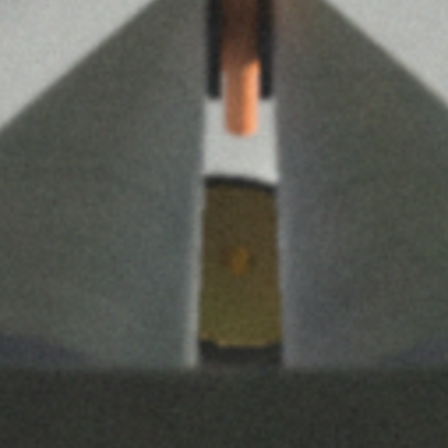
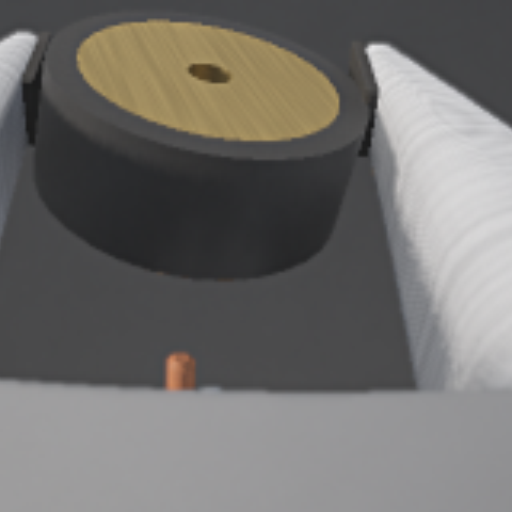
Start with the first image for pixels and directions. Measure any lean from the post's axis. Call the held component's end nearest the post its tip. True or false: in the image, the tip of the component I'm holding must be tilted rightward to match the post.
False

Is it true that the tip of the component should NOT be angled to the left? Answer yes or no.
no

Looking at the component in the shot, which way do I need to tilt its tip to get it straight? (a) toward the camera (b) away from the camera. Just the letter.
a

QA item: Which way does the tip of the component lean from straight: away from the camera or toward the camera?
The tip leans 2.5° away from the camera.

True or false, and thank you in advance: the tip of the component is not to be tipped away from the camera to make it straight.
True

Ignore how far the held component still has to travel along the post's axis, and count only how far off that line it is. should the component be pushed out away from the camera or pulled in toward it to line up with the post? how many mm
pulled in toward the camera, 1.5 mm

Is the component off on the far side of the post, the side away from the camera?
Yes

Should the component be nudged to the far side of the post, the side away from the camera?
No
